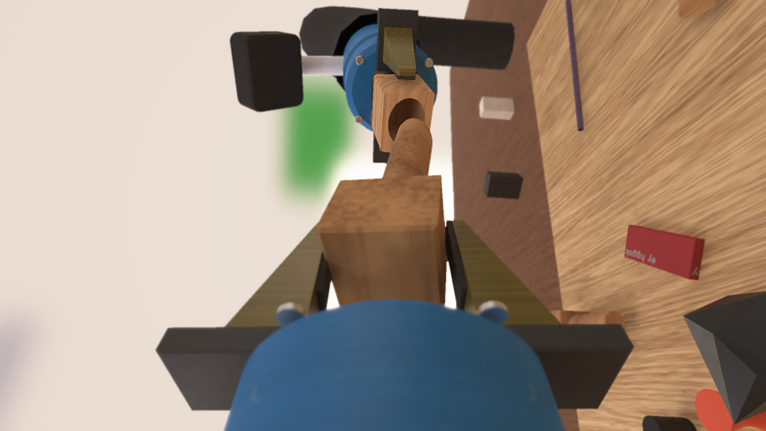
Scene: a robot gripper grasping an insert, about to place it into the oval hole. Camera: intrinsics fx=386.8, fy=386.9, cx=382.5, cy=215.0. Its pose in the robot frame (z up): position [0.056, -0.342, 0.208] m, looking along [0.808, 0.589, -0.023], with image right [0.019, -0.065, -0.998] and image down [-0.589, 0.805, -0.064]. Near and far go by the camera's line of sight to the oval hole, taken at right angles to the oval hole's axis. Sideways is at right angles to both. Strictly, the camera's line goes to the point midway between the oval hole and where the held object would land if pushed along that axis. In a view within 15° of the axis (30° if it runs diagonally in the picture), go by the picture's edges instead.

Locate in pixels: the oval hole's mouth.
(406,123)
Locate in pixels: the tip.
(414,141)
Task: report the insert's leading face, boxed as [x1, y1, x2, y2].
[396, 118, 432, 163]
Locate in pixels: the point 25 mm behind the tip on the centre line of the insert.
(408,168)
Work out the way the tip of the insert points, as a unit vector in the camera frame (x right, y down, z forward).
[0.16, -0.56, 0.81]
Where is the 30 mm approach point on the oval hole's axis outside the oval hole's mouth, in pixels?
(423,152)
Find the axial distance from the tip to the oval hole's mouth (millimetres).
19.8
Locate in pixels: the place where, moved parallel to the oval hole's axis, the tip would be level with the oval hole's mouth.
(404,123)
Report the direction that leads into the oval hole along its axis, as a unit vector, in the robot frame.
[0.98, 0.00, 0.21]
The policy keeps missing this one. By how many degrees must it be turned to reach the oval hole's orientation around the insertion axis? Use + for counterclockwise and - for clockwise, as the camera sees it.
-12°
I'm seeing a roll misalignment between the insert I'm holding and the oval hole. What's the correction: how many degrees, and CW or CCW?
12° CW
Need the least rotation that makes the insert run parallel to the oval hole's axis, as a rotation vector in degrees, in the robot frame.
[0, -20, -1]
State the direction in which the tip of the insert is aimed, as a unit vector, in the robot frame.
[0.99, 0.02, -0.14]
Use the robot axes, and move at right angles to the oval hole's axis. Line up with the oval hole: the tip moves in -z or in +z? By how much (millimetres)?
1.3 mm -z
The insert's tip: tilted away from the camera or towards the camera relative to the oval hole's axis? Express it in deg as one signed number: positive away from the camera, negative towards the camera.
+12
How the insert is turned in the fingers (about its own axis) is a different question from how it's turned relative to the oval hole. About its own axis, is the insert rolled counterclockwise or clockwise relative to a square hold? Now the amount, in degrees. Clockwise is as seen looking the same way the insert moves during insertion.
7° counterclockwise
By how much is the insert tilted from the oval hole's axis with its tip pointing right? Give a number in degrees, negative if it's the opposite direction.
+16
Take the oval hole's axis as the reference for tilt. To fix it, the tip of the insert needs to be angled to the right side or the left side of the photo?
It needs to be angled to the left side.
